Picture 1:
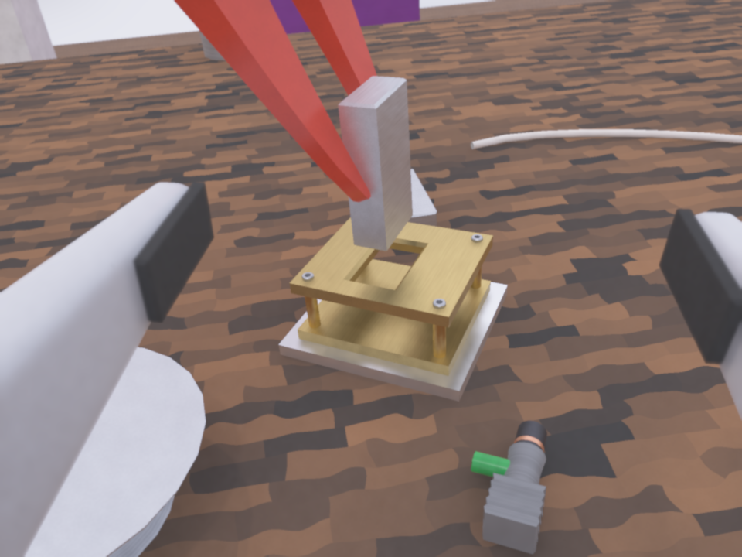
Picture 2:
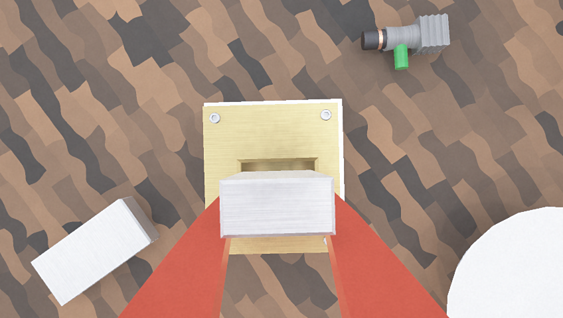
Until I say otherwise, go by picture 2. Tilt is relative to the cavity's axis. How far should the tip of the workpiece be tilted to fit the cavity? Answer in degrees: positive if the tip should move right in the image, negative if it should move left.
+2.2°
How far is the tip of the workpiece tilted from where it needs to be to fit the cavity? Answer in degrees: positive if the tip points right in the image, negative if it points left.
-2.2°
